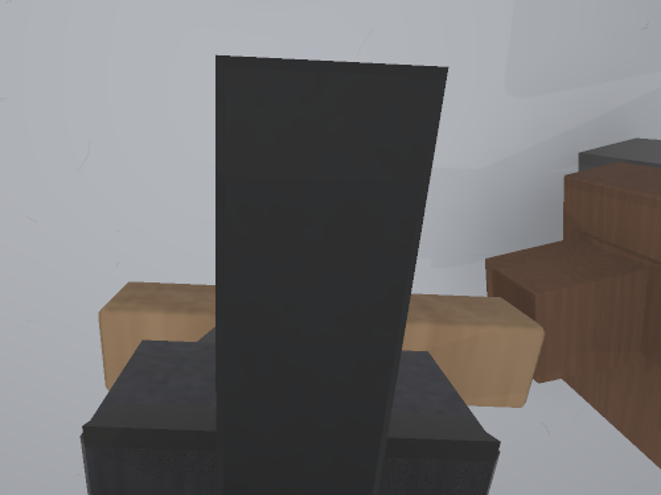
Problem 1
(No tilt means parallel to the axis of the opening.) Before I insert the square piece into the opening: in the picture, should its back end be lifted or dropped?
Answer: Dropped
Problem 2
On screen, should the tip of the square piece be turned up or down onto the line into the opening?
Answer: up
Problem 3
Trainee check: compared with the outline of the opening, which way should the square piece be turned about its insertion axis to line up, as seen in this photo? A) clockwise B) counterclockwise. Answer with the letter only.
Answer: A
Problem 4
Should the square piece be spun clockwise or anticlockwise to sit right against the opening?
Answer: clockwise
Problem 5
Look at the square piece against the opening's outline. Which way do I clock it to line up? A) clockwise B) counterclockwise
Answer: A
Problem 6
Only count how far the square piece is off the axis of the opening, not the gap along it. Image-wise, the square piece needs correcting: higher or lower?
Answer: Higher
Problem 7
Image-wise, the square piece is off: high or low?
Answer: Low
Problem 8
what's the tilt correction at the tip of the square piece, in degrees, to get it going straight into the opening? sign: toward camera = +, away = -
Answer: +9°
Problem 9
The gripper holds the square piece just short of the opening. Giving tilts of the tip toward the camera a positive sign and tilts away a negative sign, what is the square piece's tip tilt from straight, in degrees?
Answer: -9°
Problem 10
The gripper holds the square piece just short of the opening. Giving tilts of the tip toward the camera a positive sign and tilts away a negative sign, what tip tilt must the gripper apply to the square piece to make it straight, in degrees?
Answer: +9°
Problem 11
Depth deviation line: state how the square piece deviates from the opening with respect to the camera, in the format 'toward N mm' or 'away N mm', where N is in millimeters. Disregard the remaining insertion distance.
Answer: toward 10.7 mm
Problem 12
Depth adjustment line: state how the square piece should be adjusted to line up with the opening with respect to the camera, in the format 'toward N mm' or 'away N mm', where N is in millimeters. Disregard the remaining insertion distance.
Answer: away 10.7 mm
